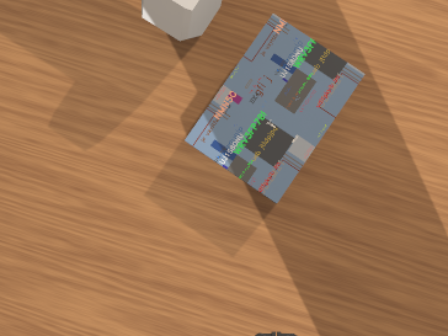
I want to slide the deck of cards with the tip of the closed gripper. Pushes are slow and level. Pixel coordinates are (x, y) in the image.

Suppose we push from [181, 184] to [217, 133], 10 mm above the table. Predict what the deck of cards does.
It slides, and turns clockwise by about 10° (seen from above).
